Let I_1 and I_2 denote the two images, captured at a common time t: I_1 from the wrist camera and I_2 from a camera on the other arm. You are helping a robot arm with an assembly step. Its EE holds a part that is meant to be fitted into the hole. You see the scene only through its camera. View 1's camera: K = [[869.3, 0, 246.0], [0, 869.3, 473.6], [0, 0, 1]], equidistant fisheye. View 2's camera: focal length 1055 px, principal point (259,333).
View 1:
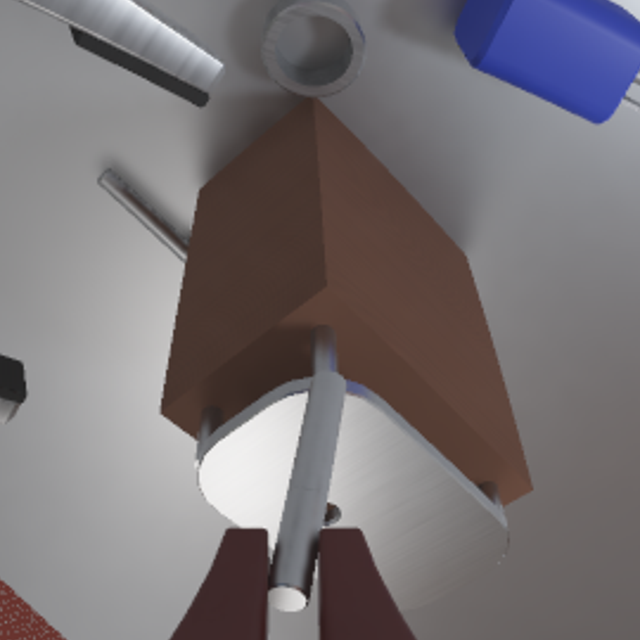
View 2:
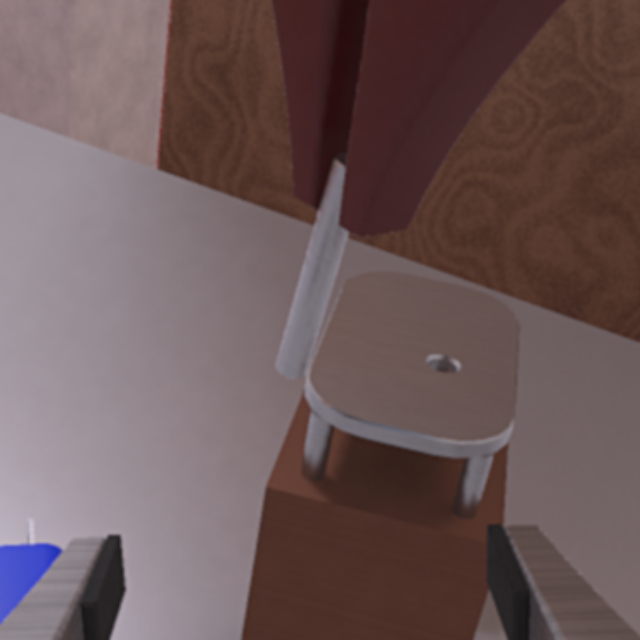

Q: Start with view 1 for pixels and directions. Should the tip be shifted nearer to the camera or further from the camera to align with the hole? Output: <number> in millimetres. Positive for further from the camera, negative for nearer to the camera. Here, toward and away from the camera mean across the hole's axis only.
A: 41.3
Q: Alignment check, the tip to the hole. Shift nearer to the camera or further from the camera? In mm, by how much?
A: further, 41.3 mm
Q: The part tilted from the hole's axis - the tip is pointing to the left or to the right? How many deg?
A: right, 9°
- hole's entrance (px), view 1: (323,514)
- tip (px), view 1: (329,383)
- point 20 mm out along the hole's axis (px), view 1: (325,593)
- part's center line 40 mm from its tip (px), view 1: (291,576)
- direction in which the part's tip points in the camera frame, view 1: [0.19, -0.70, 0.69]
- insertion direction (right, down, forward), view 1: [0.04, -0.71, 0.70]
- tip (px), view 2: (290,369)
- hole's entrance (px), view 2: (443,363)
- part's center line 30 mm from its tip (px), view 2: (330,233)
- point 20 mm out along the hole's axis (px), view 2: (464,278)
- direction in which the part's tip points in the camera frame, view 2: [-0.20, 0.78, 0.59]
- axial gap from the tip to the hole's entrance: 8.7 mm
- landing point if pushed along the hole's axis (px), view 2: (284,408)
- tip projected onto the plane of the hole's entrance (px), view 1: (327,351)
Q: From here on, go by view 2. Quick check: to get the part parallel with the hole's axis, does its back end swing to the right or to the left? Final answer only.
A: left
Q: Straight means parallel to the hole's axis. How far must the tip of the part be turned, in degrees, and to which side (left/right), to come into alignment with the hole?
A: 6 degrees, right
